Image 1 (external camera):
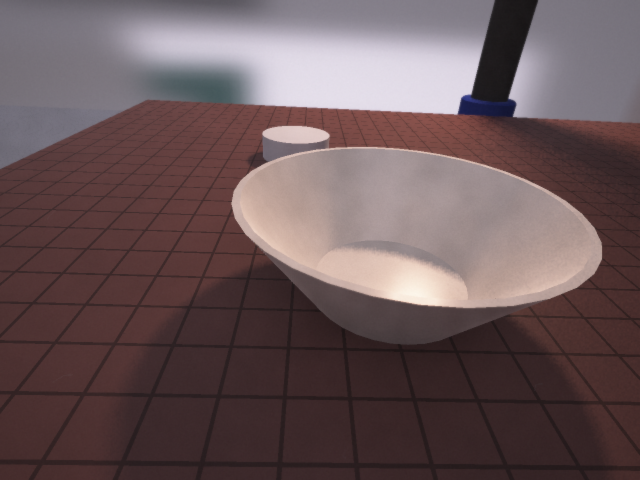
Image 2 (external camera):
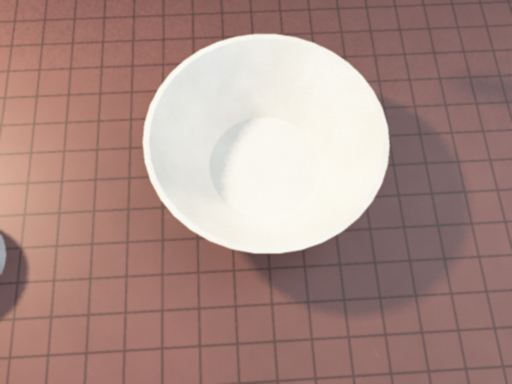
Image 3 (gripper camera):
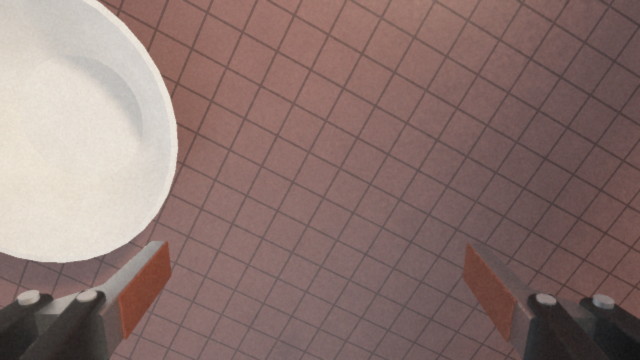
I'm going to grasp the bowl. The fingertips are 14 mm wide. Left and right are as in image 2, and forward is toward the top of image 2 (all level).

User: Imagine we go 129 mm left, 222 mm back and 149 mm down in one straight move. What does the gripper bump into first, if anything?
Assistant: The table
